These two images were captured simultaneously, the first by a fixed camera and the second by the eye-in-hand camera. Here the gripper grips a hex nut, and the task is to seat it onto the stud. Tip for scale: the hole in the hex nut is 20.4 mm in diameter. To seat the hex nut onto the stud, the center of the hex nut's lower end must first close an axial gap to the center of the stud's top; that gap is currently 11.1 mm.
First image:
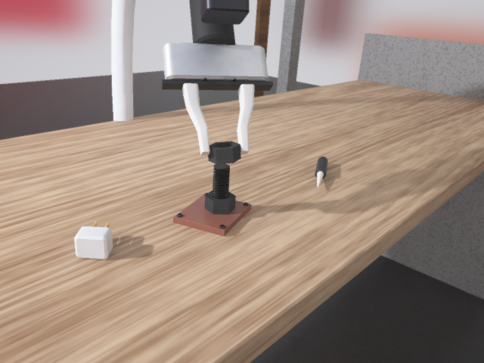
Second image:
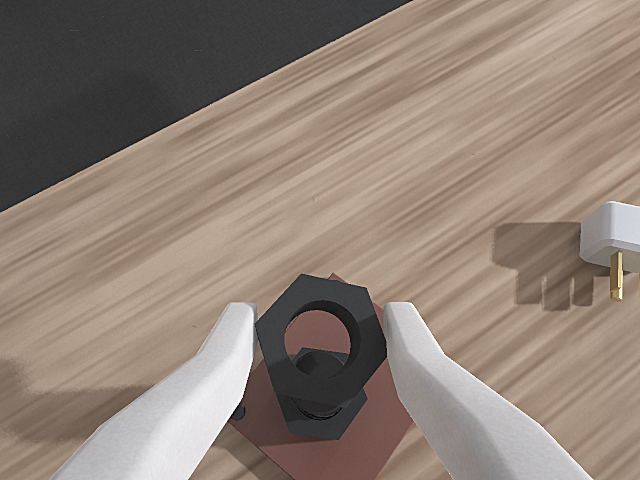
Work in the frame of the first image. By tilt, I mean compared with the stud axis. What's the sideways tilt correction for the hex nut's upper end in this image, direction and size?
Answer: Right, 7.0°
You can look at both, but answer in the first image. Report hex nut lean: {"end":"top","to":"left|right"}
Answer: {"end":"top","to":"left"}
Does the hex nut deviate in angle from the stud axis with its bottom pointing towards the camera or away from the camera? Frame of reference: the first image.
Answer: towards
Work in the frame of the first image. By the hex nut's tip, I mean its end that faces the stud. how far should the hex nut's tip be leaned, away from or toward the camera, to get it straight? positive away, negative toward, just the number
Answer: +3.1°
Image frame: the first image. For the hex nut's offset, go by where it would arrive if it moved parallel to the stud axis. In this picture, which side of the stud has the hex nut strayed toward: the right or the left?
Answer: It has strayed toward the right.
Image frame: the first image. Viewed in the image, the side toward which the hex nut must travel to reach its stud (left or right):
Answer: Left
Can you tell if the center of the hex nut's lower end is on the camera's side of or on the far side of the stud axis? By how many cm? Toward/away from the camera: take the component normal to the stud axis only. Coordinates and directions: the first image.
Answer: 0.93 cm to the camera's side
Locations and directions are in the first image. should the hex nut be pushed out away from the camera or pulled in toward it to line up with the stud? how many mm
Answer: pushed out away from the camera, 9.3 mm
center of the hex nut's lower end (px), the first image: [224, 159]
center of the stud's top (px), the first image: [221, 165]
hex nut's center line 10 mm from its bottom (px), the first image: [224, 151]
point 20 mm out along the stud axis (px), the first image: [222, 149]
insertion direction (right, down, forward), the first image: [-0.06, 0.92, 0.39]
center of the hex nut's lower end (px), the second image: [316, 344]
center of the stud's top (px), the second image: [319, 381]
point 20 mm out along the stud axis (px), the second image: [319, 374]
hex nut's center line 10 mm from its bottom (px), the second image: [320, 340]
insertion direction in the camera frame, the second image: [0.00, 0.37, 0.93]
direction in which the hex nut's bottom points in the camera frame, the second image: [-0.10, 0.30, 0.95]
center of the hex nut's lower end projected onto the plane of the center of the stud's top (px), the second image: [316, 350]
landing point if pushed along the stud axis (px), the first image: [224, 168]
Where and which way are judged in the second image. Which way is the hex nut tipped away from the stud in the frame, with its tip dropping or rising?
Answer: rising
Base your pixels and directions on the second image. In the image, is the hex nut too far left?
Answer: Yes
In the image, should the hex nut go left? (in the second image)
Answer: No
